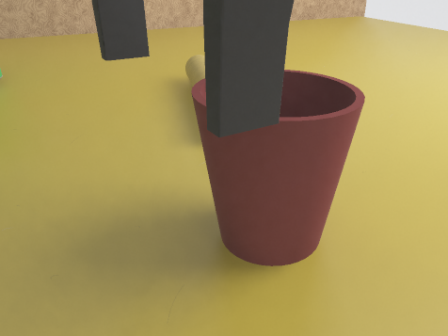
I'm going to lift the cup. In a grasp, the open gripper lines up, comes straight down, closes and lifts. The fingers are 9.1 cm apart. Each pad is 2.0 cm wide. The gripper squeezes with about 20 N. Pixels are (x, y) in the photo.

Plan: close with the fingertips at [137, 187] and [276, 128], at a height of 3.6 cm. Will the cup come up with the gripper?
No.
